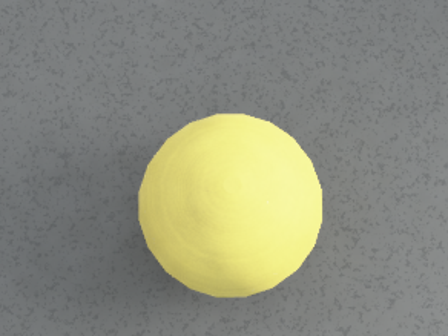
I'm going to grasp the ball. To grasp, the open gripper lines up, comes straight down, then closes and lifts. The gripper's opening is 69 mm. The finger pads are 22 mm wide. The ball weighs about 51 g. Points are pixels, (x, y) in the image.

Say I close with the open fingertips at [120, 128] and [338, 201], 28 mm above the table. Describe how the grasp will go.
It's held firmly, and lifts cleanly.
